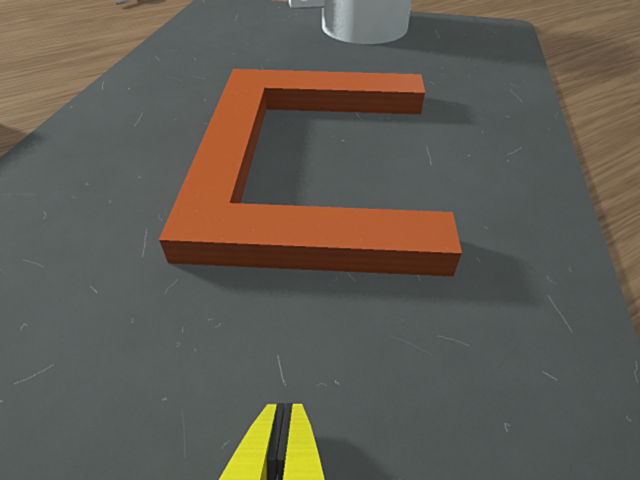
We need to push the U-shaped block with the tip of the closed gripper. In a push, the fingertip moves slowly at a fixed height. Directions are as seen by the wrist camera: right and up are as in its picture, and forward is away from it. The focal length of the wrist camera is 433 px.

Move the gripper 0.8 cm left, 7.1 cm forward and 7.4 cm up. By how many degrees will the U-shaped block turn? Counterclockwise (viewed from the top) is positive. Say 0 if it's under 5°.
0

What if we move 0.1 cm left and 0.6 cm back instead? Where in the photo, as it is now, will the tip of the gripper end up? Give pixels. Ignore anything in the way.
(279, 419)
